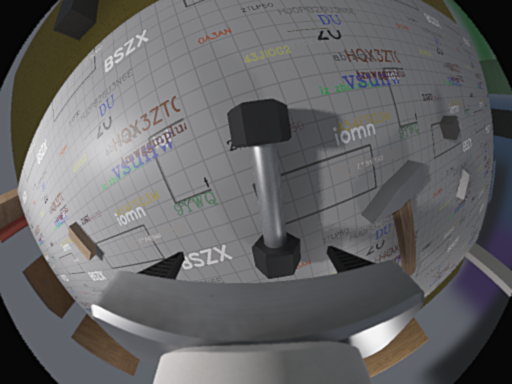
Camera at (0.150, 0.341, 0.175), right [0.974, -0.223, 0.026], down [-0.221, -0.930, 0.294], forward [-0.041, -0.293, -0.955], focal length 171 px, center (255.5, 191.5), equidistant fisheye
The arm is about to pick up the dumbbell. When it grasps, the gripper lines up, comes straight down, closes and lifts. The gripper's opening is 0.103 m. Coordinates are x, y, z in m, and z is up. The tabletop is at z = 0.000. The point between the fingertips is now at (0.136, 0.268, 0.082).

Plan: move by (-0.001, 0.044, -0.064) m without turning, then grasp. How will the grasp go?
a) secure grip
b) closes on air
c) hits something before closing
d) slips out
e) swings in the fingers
e

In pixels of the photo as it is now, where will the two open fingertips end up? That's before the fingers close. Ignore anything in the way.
(190, 177) and (296, 172)

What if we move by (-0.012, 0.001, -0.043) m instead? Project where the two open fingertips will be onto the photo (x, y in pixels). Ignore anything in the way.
(187, 227) and (297, 224)

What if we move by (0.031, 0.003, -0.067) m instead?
(232, 207) and (328, 203)
